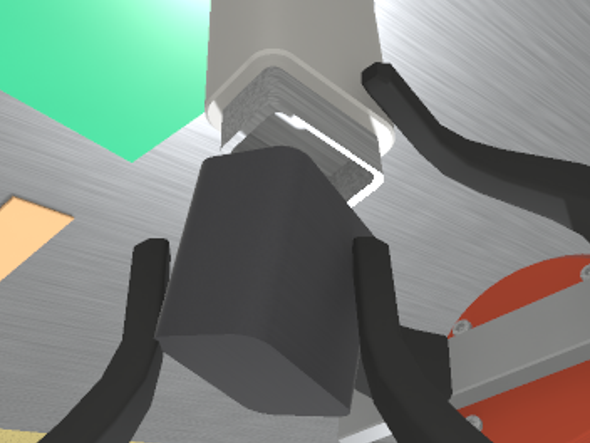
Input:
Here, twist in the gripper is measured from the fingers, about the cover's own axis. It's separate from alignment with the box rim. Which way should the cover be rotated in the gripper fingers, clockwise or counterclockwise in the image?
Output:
Clockwise
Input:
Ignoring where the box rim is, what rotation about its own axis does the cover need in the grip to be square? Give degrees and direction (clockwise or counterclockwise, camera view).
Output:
30° clockwise
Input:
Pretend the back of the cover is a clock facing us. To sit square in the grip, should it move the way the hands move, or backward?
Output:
It should move the way the hands move, 30°.
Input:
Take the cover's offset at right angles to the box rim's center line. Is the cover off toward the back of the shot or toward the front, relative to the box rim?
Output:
Toward the front
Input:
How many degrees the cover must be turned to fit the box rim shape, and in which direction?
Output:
21° counterclockwise
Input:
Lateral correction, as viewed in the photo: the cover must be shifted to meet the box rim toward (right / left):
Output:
Right
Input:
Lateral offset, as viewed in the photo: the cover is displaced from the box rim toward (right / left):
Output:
Left
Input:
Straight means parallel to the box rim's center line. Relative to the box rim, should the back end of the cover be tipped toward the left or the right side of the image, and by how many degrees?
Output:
Toward the right side, 13 degrees
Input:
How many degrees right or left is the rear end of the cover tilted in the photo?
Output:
13° left.
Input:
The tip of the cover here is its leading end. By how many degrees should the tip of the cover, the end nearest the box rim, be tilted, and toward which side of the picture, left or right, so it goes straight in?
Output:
13° to the left
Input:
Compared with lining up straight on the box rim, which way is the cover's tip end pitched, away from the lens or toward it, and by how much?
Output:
Toward the lens, 14°
